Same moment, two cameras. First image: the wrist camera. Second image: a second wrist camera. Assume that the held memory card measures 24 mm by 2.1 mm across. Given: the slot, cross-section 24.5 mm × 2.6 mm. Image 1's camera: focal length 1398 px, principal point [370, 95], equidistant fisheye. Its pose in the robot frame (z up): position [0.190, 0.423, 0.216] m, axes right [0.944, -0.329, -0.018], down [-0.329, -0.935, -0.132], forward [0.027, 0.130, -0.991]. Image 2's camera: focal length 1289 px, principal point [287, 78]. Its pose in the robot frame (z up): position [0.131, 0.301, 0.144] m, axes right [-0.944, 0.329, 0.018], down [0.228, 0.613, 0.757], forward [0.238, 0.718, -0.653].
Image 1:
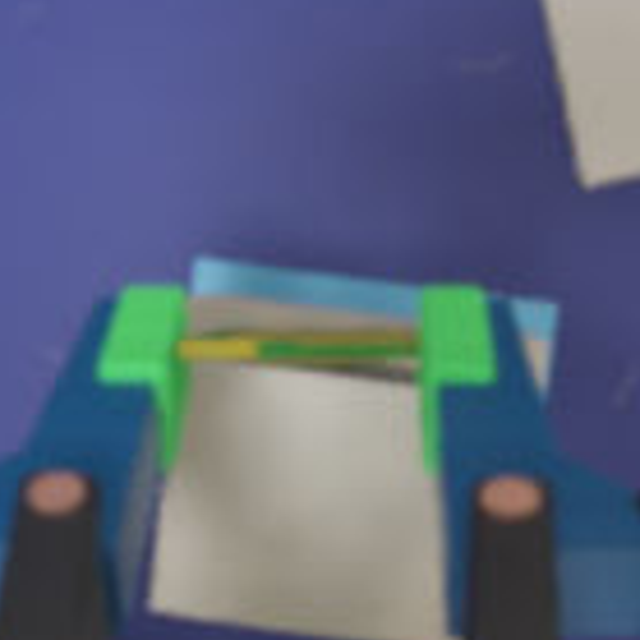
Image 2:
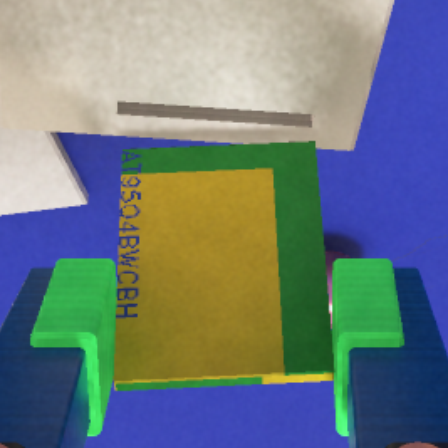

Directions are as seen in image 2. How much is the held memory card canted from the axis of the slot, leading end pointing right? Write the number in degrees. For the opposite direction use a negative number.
-2
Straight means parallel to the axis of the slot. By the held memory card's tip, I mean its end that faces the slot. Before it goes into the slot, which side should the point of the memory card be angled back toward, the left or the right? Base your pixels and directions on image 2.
It should be angled back toward the right.
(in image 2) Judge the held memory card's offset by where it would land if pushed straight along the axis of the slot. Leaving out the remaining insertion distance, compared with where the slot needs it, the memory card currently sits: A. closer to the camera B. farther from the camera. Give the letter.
B
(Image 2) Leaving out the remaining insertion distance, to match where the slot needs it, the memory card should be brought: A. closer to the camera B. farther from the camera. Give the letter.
A
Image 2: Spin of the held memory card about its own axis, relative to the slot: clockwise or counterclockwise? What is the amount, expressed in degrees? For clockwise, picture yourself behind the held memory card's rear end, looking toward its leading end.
7 degrees counterclockwise
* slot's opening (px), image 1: [326, 365]
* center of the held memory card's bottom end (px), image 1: [323, 338]
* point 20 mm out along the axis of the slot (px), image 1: [318, 376]
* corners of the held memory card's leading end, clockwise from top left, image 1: [226, 328], [421, 329], [421, 346], [226, 345]
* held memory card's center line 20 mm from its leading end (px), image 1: [307, 345]
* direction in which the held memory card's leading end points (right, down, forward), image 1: [0.05, 0.13, 0.99]
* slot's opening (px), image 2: [216, 114]
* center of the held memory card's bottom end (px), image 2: [219, 149]
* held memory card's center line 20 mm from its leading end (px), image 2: [222, 287]
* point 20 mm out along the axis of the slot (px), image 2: [212, 250]
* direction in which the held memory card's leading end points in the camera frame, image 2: [-0.05, -0.76, 0.65]
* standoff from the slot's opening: 3 mm
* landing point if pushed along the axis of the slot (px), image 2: [219, 131]
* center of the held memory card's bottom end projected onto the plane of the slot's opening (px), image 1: [324, 337]
